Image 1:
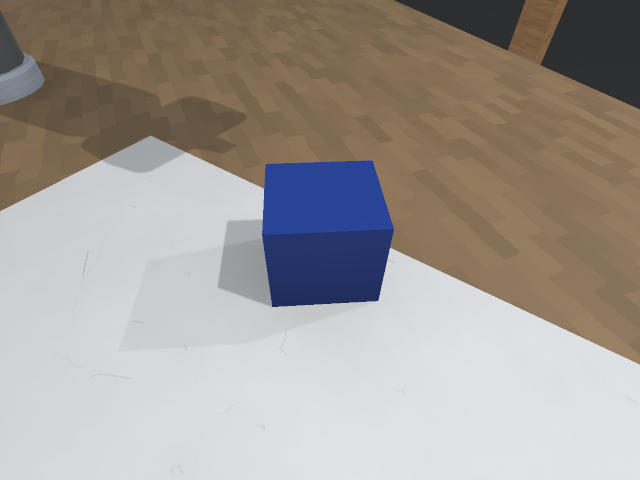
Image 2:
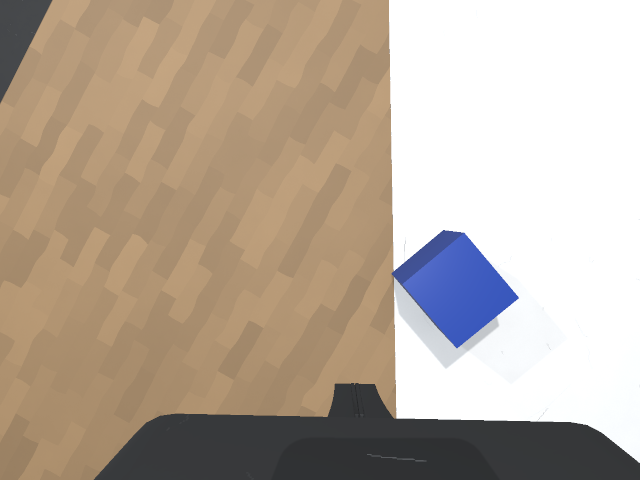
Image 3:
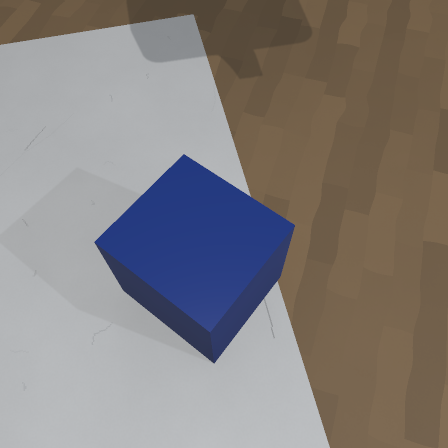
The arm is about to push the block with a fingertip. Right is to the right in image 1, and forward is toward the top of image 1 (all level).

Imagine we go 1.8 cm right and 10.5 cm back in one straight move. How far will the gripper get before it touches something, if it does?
All the way
